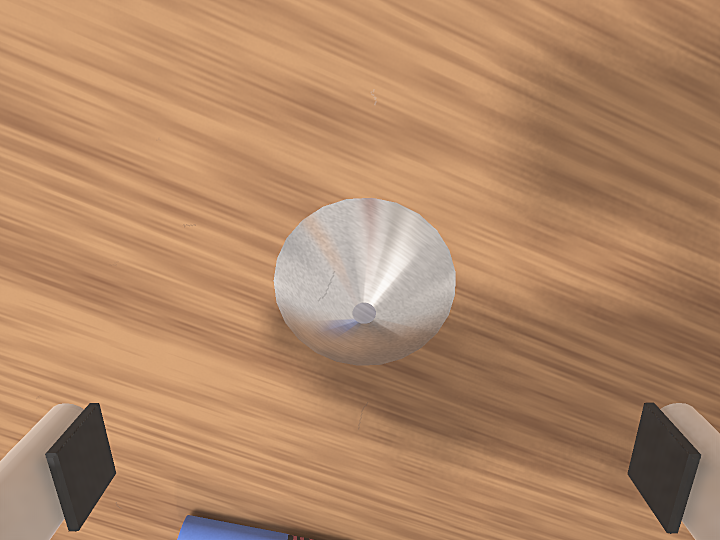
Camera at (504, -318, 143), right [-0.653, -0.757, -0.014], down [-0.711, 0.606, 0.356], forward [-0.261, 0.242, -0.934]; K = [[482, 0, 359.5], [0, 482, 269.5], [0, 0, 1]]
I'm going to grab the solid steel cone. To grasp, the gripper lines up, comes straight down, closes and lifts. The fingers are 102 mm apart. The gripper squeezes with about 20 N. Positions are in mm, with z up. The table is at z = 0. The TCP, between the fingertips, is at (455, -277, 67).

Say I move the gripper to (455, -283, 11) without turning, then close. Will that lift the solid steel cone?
No

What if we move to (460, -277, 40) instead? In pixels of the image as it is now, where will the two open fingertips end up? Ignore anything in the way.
(151, 350) and (566, 349)

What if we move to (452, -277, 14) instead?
(206, 324) and (547, 323)

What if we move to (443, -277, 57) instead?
(175, 439) and (637, 439)
